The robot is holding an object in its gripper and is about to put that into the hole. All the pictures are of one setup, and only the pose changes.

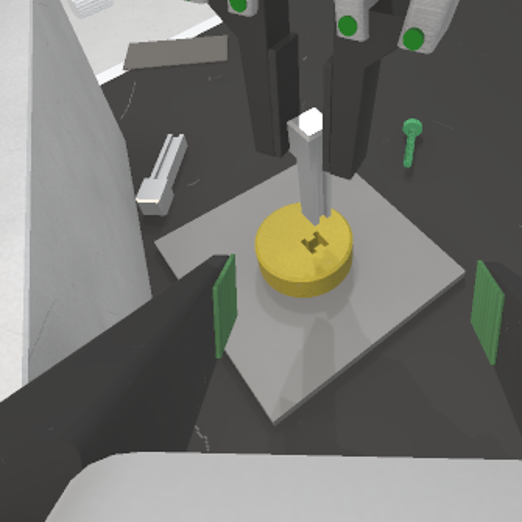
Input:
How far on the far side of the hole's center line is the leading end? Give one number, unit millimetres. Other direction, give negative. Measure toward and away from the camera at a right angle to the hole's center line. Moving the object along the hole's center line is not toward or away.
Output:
1.1

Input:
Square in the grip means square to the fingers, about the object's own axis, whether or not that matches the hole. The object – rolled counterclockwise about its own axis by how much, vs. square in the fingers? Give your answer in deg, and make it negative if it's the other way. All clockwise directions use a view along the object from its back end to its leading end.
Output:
-26
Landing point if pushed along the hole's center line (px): (318, 240)
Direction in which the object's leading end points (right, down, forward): [-0.01, 0.64, 0.77]

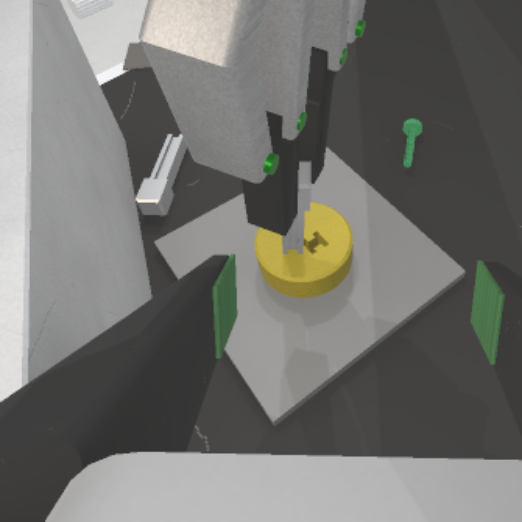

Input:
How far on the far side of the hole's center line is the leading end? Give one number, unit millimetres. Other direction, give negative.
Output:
-0.5

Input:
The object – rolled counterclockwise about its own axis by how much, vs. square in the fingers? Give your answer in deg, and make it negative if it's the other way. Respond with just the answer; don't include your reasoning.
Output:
24
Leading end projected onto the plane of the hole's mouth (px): (293, 246)
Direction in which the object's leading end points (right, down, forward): [-0.09, 0.58, 0.81]

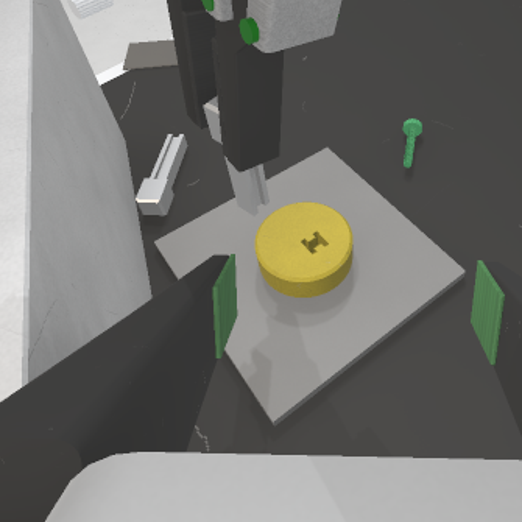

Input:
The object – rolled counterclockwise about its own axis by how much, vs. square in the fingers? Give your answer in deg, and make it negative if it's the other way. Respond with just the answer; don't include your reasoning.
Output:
15
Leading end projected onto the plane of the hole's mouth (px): (263, 247)
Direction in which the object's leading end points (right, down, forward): [0.01, 0.65, 0.76]

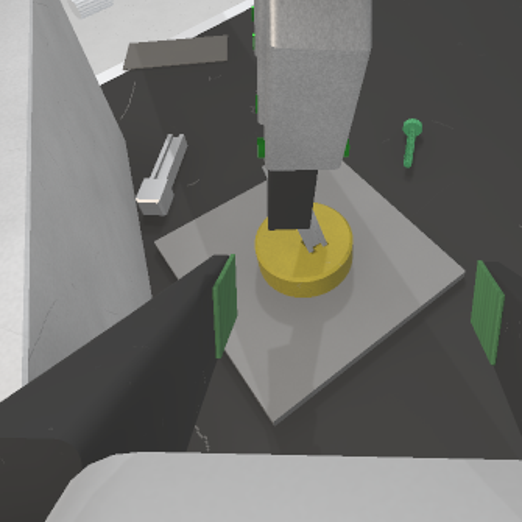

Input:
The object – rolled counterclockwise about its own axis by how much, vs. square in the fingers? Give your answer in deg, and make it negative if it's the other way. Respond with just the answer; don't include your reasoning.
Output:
15
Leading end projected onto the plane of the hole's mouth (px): (314, 242)
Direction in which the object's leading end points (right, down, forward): [0.19, 0.58, 0.79]

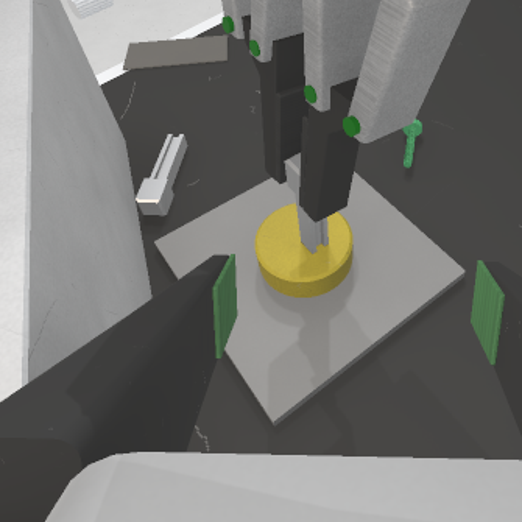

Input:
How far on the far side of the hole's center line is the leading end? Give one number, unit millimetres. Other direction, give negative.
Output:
0.0

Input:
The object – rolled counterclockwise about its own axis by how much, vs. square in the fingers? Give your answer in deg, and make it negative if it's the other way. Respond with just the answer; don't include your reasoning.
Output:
0
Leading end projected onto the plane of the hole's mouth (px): (314, 242)
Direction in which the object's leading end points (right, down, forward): [0.01, 0.65, 0.76]

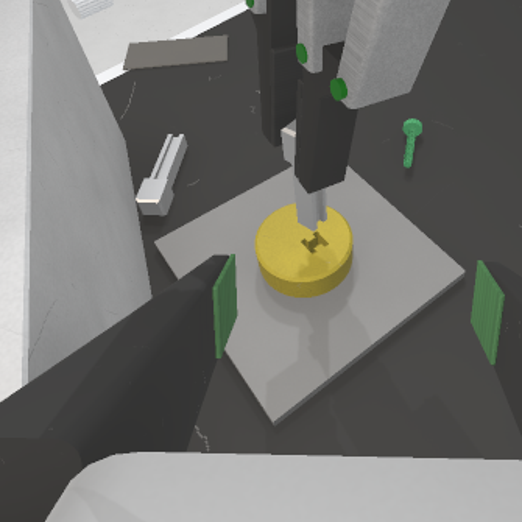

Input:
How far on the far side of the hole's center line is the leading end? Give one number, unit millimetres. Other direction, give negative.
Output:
1.8

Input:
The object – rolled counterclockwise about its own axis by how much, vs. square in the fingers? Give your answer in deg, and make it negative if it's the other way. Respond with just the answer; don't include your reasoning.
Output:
22
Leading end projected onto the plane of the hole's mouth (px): (314, 238)
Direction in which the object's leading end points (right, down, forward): [0.00, 0.69, 0.72]

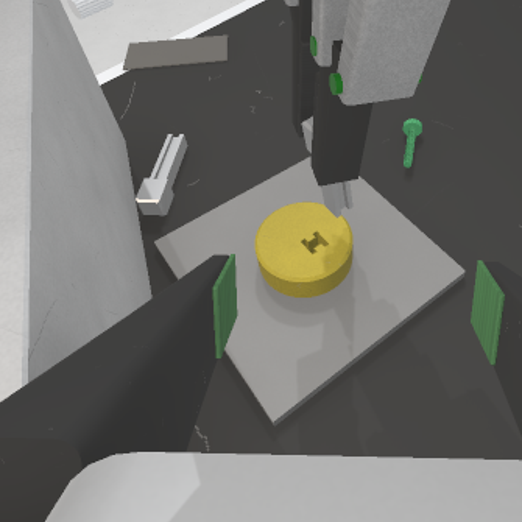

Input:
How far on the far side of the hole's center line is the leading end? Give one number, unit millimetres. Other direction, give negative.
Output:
8.2

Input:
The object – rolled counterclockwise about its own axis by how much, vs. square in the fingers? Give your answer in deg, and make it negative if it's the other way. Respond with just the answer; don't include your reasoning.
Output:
19
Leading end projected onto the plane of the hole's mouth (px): (339, 224)
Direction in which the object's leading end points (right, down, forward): [0.09, 0.61, 0.79]

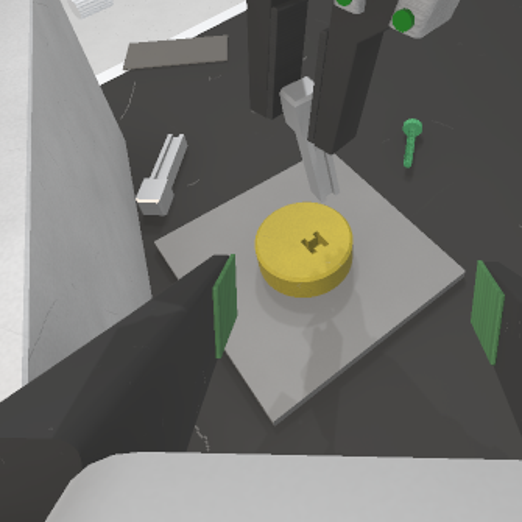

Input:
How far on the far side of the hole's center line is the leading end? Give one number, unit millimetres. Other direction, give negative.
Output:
5.5

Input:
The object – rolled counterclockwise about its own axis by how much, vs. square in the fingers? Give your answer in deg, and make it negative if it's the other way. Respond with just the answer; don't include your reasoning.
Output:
-20
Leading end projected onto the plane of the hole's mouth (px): (327, 230)
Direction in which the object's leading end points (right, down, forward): [0.14, 0.67, 0.73]
